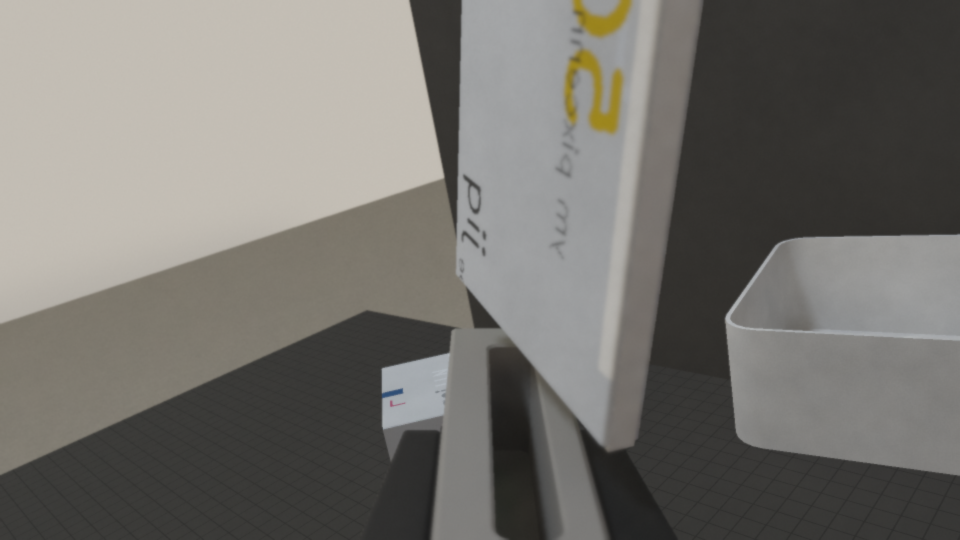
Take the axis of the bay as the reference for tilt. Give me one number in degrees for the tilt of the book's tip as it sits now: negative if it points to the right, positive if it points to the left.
+2.3°

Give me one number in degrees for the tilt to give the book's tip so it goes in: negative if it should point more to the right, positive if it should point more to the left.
-2.3°

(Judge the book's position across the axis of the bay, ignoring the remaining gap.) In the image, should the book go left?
Yes

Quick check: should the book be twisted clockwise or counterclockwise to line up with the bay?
clockwise

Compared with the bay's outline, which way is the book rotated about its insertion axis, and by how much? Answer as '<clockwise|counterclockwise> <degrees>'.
counterclockwise 21.3

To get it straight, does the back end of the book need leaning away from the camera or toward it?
Away from the camera

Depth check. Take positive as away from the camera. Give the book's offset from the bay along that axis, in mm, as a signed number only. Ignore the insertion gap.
+8.7
